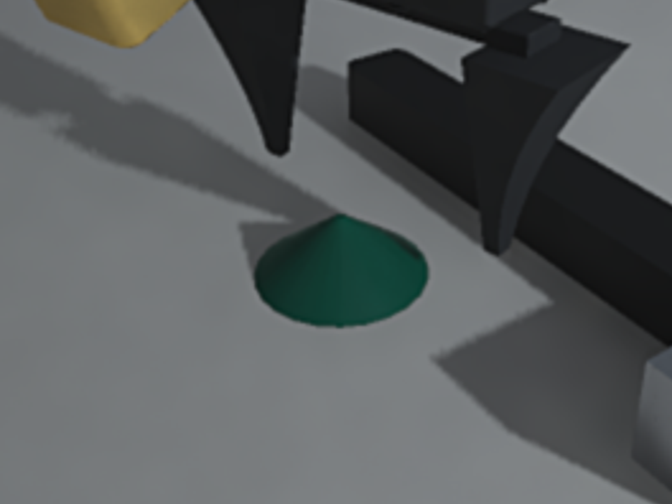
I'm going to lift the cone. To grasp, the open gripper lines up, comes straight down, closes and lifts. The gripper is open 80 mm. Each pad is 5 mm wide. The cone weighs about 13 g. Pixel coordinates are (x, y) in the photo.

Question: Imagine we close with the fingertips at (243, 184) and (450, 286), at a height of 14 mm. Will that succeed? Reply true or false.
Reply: false
